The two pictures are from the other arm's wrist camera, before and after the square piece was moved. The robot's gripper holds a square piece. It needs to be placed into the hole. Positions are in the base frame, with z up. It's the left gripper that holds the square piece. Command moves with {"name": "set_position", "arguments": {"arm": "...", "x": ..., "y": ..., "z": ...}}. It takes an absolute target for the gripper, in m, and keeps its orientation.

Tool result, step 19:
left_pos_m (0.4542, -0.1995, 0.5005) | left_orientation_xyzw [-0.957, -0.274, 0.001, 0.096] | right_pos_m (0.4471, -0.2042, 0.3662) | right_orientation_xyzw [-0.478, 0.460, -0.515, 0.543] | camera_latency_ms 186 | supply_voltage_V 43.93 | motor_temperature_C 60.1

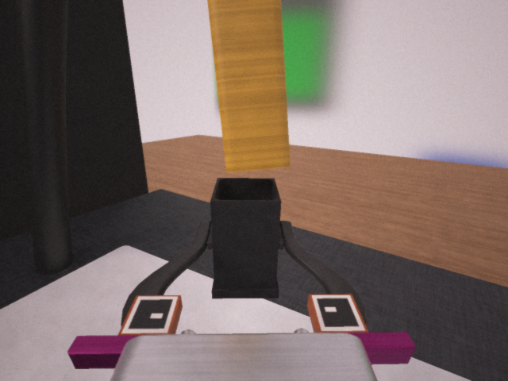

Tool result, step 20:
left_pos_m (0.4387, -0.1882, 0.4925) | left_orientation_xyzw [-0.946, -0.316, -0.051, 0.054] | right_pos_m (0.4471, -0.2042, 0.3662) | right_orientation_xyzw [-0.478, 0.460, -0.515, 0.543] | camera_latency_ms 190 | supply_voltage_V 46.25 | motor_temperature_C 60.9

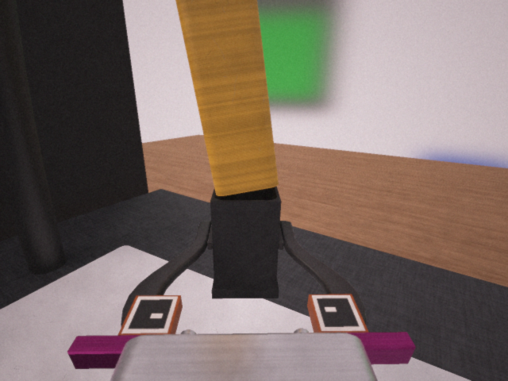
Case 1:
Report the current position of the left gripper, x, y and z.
(0.4387, -0.1882, 0.4925)
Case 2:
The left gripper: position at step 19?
(0.4542, -0.1995, 0.5005)
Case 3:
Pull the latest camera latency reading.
190 ms
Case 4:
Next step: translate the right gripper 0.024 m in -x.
{"name": "set_position", "arguments": {"arm": "right", "x": 0.4231, "y": -0.2042, "z": 0.3662}}
